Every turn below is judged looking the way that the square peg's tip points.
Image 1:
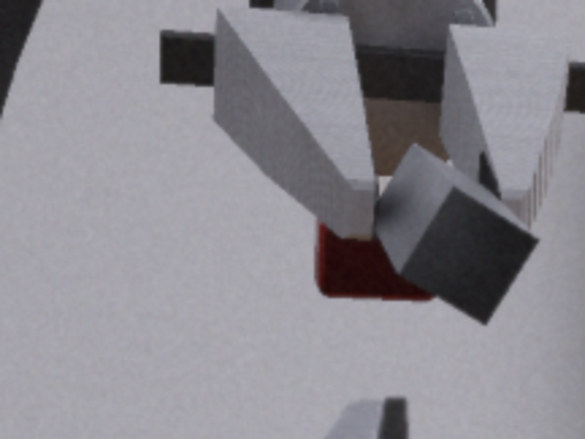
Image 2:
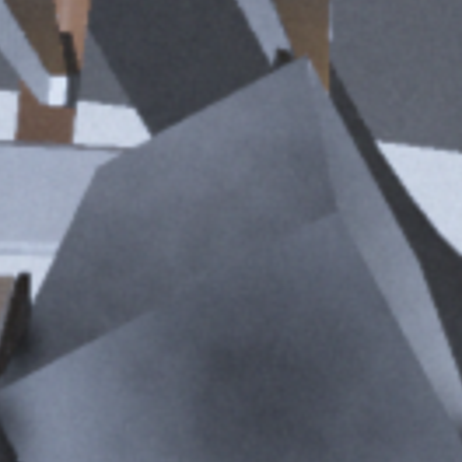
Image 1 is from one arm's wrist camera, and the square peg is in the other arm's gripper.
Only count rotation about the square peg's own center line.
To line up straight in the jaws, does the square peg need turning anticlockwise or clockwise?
Clockwise
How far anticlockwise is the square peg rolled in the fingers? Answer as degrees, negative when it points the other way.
28
